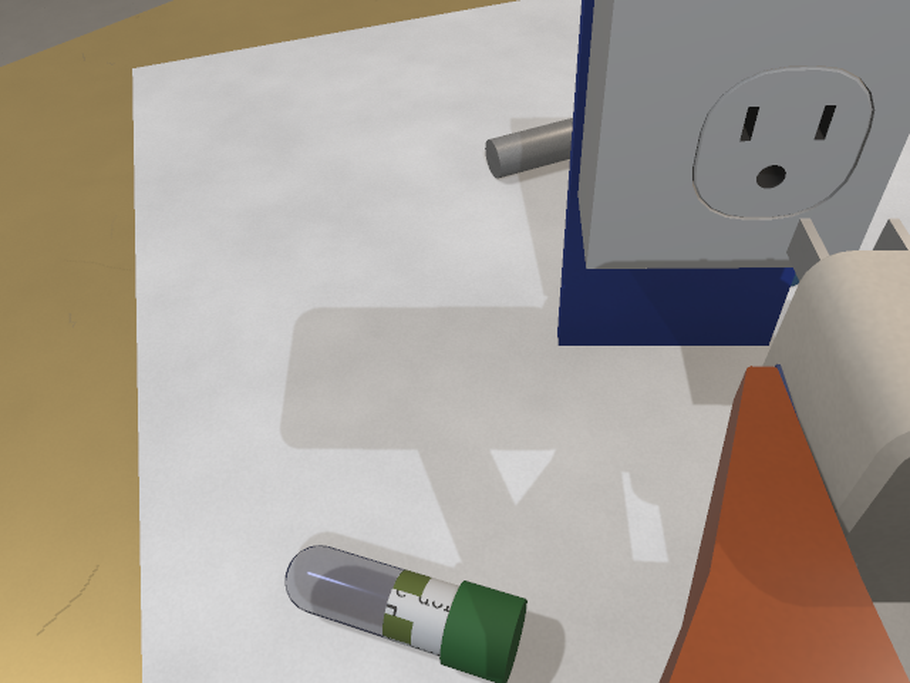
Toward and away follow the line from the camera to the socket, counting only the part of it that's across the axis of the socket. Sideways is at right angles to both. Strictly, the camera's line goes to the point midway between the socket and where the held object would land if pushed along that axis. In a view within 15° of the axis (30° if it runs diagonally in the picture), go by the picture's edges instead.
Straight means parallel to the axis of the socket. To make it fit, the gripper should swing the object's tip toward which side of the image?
Right
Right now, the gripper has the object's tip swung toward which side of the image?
Left
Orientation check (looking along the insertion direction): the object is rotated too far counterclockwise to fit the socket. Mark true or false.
False
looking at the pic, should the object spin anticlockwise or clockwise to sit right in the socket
anticlockwise
